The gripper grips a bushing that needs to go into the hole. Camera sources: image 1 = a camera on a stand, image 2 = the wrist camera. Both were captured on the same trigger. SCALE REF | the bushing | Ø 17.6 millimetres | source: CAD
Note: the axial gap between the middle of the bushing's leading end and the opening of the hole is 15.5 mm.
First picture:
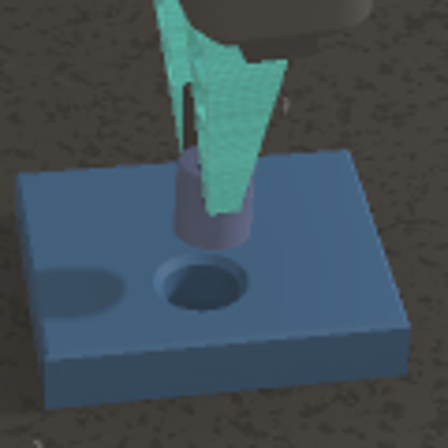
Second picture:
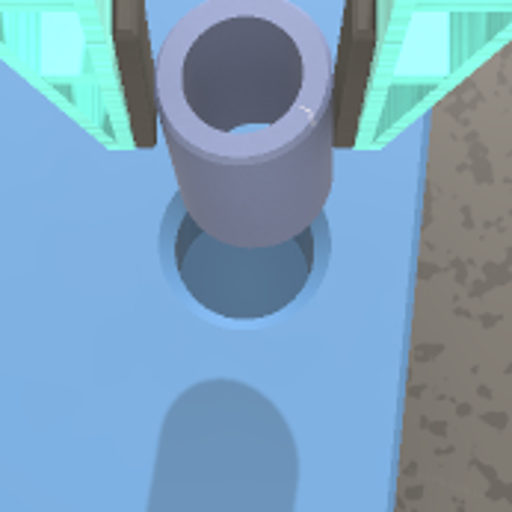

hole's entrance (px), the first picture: [201, 281]
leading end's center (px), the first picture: [211, 229]
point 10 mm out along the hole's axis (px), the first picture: [201, 247]
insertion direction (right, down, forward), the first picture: [-0.07, 0.81, 0.59]
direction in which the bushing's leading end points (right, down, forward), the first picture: [-0.10, 0.86, 0.50]
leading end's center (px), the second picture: [255, 173]
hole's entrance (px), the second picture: [244, 244]
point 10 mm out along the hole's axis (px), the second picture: [244, 211]
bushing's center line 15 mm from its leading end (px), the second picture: [244, 94]
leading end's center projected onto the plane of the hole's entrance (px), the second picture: [254, 228]
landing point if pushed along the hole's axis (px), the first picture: [210, 283]
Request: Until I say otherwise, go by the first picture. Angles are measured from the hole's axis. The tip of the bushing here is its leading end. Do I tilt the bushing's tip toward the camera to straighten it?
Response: No.
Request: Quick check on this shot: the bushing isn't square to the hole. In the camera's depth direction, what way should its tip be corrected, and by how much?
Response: Away from the camera, 6°
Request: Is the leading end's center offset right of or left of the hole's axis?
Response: right
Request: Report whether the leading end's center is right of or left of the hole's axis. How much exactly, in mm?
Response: right, 2 mm
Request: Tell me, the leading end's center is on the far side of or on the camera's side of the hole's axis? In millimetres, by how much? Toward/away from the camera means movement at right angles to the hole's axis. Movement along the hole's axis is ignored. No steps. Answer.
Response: camera's side, 1 mm
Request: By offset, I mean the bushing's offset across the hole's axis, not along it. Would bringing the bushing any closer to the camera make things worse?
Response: Yes
